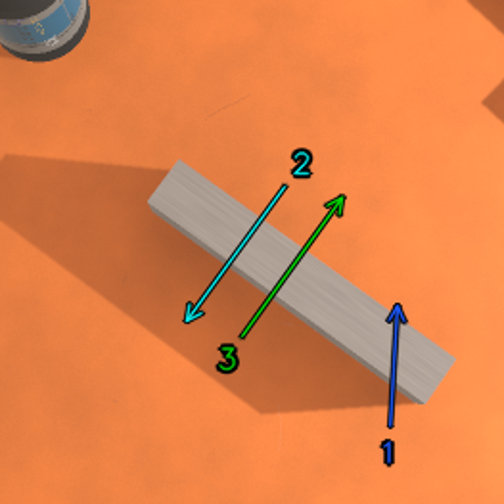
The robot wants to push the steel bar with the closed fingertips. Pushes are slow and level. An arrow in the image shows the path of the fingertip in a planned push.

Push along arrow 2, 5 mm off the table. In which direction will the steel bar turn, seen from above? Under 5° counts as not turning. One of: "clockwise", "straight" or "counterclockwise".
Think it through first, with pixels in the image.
The push goes from [285, 186] to [186, 320].
In the image, it goes mostly down.
The center of mass is at [298, 282].
The push's line passes left of the center of mass.
Pushing down, left of the center of mass, turns it counterclockwise.
Answer: counterclockwise
